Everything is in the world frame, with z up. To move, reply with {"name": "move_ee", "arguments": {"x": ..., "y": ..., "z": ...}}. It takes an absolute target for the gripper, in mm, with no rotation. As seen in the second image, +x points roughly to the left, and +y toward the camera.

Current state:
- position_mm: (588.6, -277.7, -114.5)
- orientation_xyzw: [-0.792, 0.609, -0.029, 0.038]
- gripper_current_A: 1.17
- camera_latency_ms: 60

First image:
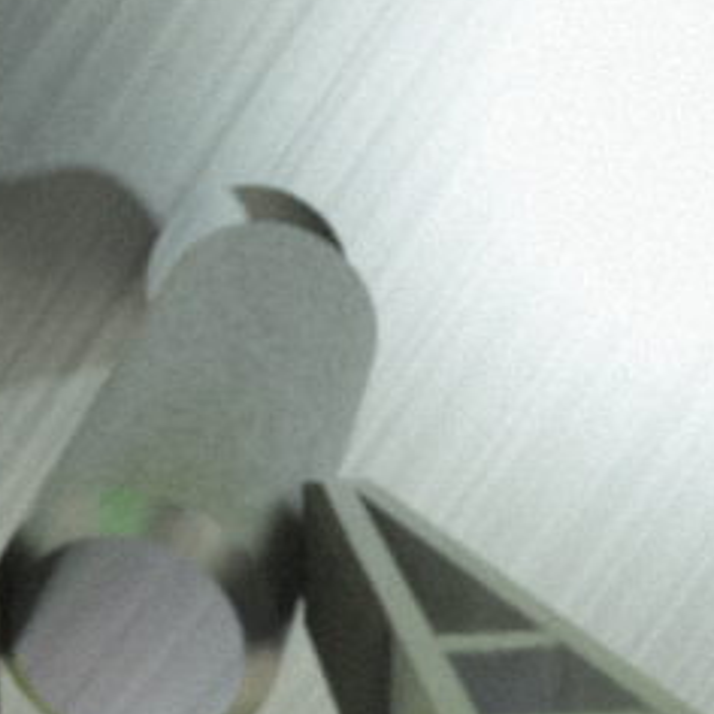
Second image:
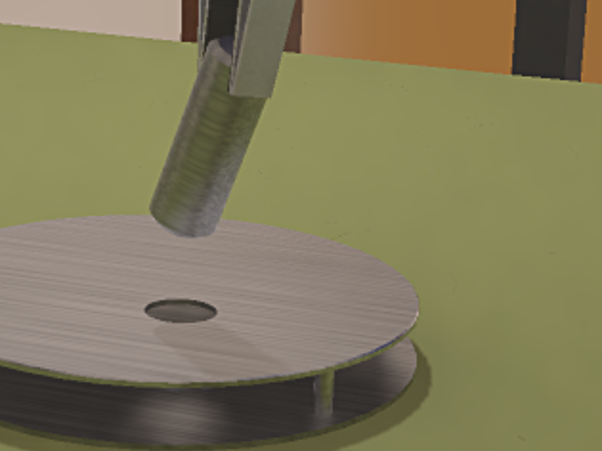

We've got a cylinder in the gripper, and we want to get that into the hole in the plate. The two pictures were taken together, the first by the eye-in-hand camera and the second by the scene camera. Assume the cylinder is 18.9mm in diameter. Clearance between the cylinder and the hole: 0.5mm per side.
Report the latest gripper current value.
1.17 A
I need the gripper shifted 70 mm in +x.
{"name": "move_ee", "arguments": {"x": 658.6, "y": -277.7, "z": -114.5}}
